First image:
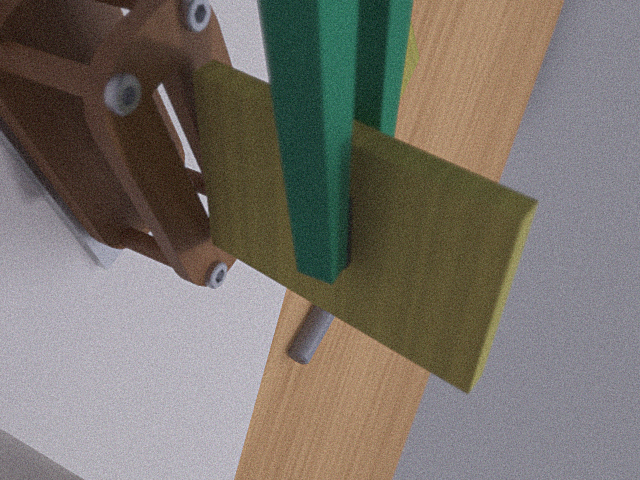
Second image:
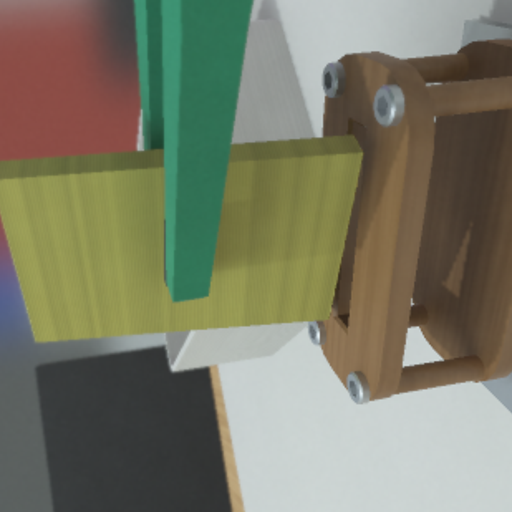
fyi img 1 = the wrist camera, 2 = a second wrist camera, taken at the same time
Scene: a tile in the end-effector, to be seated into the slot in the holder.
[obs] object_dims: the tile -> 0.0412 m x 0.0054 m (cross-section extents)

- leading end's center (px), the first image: (212, 160)
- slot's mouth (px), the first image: (199, 162)
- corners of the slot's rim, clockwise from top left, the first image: (174, 72), (232, 213), (218, 233), (154, 95)
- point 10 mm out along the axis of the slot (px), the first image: (241, 178)
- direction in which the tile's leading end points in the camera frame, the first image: [-0.80, -0.43, 0.41]
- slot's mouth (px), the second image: (348, 232)
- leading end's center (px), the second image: (340, 236)
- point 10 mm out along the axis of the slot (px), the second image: (298, 238)
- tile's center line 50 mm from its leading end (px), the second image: (76, 256)
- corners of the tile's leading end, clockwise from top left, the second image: (354, 134), (364, 152), (329, 319), (323, 300)
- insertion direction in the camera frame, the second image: [0.98, -0.14, 0.13]
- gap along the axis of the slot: 0.002 m
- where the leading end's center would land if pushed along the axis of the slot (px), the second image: (351, 235)
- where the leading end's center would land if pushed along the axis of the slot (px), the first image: (203, 156)
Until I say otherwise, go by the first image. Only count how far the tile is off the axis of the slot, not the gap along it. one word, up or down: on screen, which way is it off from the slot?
up
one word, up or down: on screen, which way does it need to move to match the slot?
down
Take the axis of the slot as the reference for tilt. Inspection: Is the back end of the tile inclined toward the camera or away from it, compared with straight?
The back end is inclined 3.9° toward the camera.
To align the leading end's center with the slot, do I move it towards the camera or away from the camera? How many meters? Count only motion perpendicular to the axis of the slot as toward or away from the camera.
towards, 0.001 m
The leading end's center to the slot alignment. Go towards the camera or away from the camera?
towards
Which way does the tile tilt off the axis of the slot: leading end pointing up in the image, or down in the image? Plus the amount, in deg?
up, 6.6 degrees
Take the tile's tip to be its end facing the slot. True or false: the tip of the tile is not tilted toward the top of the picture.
False
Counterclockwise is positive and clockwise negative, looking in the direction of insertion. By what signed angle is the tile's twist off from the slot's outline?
-15.5°
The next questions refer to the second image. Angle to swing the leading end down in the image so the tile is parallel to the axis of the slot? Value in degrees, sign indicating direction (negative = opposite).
-3.5
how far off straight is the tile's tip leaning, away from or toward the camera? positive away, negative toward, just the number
-6.8°
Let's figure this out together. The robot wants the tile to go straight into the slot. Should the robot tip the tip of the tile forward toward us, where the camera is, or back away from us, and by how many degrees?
Back away from us, 6.8 degrees.
